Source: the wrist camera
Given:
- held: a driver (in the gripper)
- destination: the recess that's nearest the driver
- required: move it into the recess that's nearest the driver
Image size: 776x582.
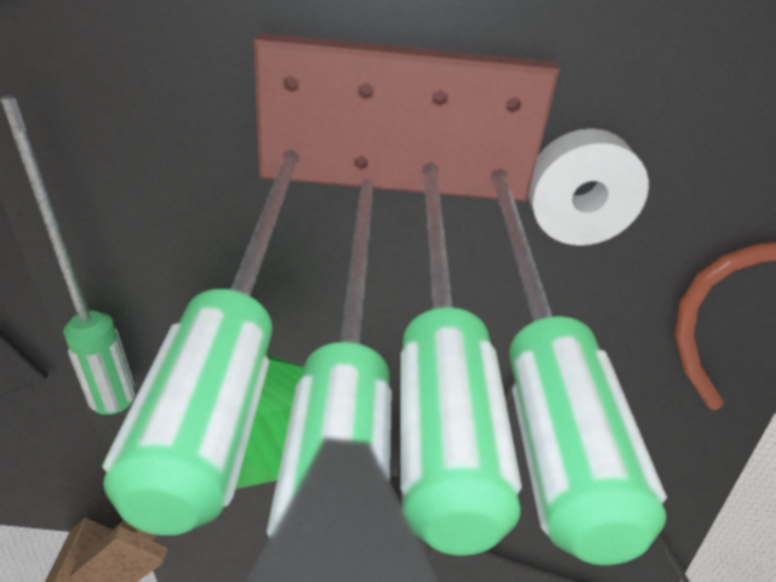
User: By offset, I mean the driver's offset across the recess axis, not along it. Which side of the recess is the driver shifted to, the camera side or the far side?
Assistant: The far side, 6 mm.
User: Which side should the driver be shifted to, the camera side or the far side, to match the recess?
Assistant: The camera side, 6 mm.
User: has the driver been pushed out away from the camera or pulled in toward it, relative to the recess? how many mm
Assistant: pushed out away from the camera, 6 mm
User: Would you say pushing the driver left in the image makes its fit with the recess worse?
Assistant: No
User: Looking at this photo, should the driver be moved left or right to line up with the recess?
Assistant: It should be moved left.
